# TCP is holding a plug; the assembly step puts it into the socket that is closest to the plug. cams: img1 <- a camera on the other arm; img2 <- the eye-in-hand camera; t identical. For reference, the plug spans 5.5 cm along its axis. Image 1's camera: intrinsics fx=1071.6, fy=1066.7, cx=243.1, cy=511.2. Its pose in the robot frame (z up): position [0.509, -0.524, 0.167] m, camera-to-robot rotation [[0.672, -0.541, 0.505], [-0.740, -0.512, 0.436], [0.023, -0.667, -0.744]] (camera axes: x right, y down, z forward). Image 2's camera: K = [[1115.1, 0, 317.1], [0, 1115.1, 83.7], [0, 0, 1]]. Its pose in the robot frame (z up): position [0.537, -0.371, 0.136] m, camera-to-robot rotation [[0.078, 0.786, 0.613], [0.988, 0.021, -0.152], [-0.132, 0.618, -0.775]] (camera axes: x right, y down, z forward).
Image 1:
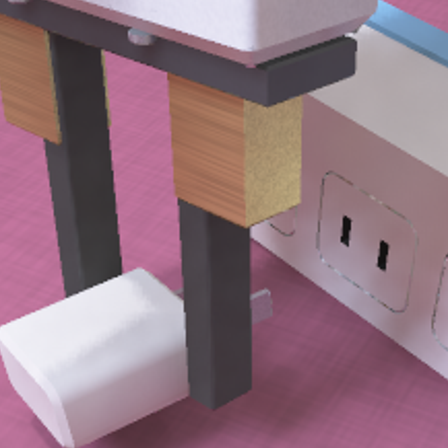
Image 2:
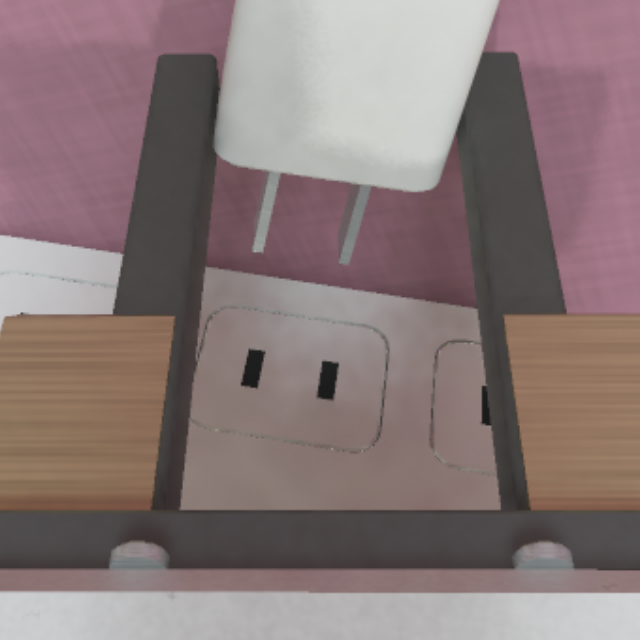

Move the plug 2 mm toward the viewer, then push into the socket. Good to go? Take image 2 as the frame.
Not yet. That move goes the wrong way. Tilt the plug's tail end 6° to the left and 4° toward the viewer, pivoting on its leading end. Twist it 7° clockwise, as seen from its tail end. Move the plug 2 mm away from the viewer. Then slide it straight in.
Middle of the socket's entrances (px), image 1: (364, 243)
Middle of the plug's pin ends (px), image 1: (254, 289)
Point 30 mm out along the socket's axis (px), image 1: (266, 289)
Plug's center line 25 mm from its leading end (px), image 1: (156, 333)
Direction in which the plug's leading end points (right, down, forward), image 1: [0.84, -0.44, 0.32]
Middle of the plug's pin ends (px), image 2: (300, 244)
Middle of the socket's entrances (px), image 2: (290, 374)
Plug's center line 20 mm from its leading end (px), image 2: (326, 140)
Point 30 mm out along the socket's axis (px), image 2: (302, 252)
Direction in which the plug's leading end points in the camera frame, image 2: [-0.19, 0.80, 0.57]
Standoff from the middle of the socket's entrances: 34 mm
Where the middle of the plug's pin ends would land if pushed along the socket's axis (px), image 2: (286, 382)
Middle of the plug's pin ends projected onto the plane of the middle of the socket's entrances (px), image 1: (366, 237)
